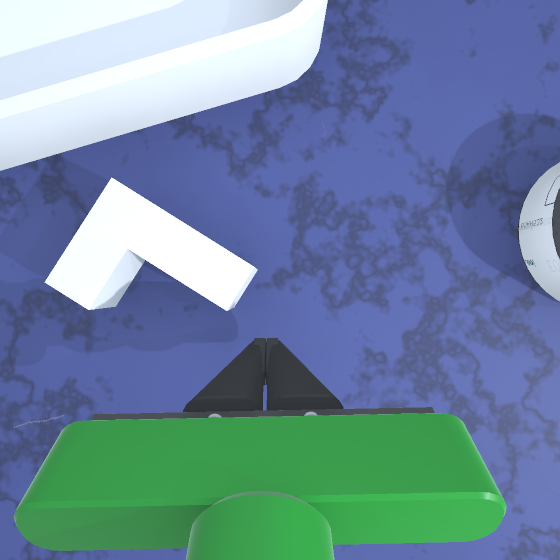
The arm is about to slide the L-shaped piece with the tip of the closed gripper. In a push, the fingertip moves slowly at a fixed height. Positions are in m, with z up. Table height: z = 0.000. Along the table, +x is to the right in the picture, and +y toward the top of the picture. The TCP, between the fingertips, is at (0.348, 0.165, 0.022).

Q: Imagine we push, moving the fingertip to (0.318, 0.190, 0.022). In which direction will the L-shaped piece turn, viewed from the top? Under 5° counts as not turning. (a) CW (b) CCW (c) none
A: c

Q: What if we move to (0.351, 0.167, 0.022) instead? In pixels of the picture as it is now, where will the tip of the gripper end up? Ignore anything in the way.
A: (272, 341)
